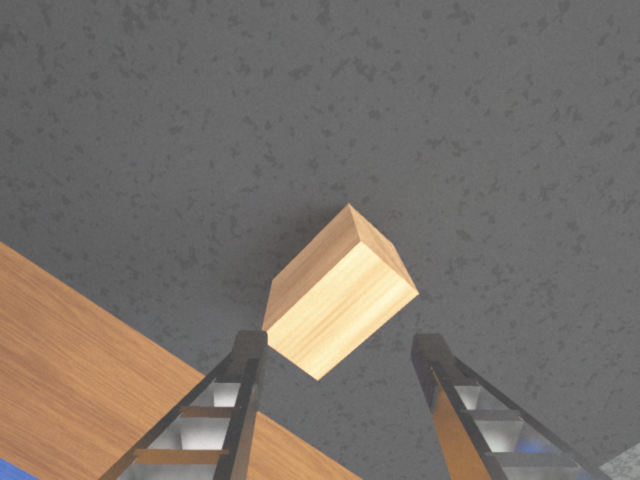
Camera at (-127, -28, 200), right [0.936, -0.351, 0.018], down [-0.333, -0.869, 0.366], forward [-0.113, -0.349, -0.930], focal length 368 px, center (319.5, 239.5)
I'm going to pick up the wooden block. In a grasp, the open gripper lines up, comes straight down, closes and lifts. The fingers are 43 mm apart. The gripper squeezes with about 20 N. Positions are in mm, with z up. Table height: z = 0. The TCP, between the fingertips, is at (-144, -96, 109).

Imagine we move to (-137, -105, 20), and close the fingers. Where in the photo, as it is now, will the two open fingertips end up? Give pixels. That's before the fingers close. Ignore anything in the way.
(307, 246) and (387, 248)

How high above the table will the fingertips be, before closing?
20 mm

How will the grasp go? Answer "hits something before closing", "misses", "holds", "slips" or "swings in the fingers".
hits something before closing
